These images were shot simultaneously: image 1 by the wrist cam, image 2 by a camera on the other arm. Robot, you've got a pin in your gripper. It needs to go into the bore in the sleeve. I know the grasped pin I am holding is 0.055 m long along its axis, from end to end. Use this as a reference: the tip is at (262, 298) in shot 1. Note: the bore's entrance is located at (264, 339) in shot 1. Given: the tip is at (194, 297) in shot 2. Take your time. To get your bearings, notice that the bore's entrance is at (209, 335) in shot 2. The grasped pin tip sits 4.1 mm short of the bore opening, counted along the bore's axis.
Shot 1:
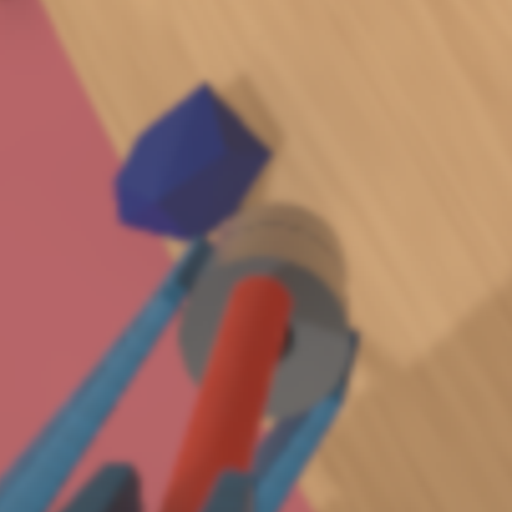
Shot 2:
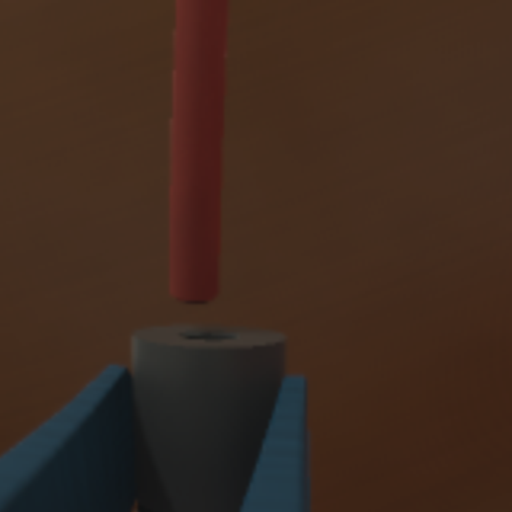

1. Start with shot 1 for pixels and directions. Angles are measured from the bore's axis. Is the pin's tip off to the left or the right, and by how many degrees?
The right, 5°

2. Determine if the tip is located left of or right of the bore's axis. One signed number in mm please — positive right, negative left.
0.1

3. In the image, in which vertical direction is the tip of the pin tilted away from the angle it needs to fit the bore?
Up

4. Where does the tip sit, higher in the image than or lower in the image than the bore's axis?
higher

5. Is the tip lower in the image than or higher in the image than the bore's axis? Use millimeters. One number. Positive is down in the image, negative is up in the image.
-5.4
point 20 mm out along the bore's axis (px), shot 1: (254, 389)
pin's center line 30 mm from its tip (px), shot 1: (215, 456)
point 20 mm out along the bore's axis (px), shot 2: (210, 170)
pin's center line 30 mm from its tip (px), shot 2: (200, 59)
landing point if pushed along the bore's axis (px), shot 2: (194, 329)
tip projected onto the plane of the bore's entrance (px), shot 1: (264, 290)

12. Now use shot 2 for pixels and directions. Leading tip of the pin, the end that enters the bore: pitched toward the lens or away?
Away

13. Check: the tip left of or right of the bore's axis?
left

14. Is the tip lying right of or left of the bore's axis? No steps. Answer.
left
